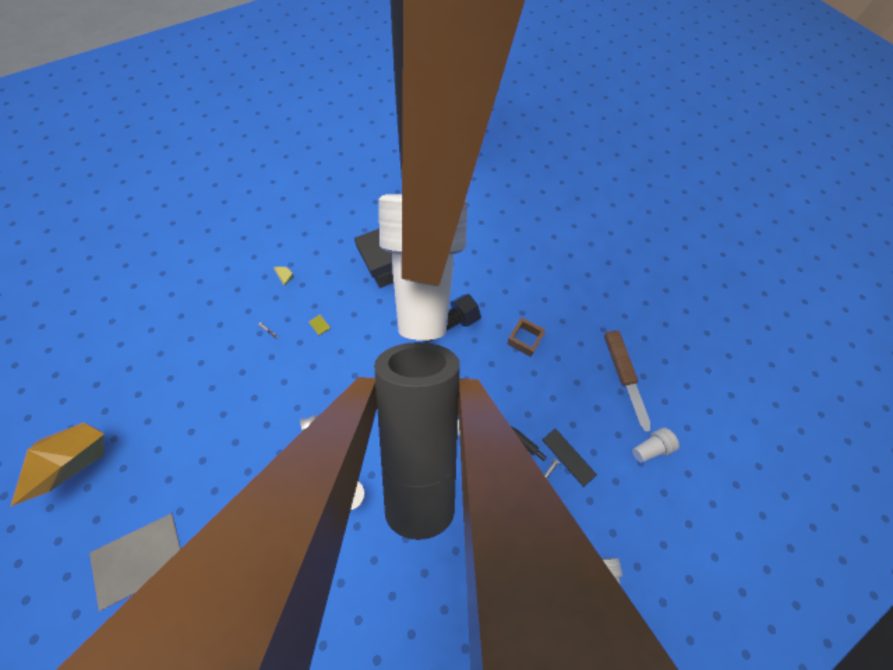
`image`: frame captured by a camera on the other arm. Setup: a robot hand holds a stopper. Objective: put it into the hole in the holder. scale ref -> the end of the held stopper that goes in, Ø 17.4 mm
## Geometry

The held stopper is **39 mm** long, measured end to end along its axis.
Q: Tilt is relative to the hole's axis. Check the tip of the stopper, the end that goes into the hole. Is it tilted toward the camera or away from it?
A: Toward the camera
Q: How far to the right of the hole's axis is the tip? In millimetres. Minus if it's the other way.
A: 2
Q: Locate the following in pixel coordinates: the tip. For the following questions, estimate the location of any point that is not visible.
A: [422, 331]
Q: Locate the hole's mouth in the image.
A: [417, 361]
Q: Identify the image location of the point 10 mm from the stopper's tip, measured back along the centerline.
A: [422, 299]
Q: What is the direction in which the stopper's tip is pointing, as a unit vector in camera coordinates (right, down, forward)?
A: [-0.03, 0.94, 0.34]
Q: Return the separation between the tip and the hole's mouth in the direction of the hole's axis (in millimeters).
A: 10 mm
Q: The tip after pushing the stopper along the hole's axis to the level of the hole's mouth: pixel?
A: [422, 360]
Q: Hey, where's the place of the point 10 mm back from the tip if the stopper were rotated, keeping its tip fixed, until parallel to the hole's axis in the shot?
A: [422, 301]
